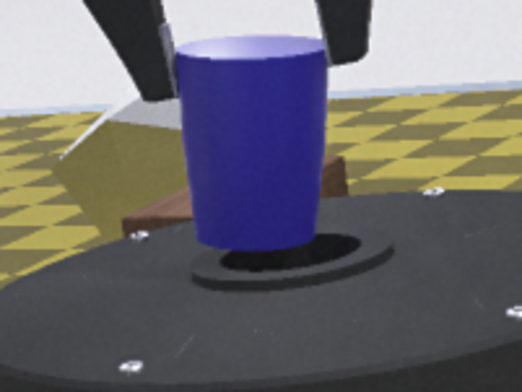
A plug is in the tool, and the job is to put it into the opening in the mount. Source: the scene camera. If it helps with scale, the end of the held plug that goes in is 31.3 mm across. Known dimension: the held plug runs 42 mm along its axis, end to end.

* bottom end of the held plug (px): (255, 236)
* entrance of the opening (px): (290, 252)
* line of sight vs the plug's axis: 76°
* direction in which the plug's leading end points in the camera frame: [0.05, 0.95, 0.30]
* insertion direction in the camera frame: [0.16, 0.95, 0.26]
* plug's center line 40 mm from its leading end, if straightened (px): (230, 58)
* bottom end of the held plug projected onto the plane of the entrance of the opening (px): (258, 255)
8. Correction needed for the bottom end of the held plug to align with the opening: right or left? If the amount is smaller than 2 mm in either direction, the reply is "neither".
right
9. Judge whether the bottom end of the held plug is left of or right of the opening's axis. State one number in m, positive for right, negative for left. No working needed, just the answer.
-0.0071
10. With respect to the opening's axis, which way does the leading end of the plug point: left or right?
left
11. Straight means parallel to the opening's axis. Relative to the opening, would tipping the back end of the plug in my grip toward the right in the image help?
No
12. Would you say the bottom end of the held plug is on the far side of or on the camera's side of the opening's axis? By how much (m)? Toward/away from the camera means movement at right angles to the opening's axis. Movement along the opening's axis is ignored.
Unclear from this view: probably between 0.0050 m to the camera's side and 0.0060 m to the far side. I'd look again from closer, or from another side.
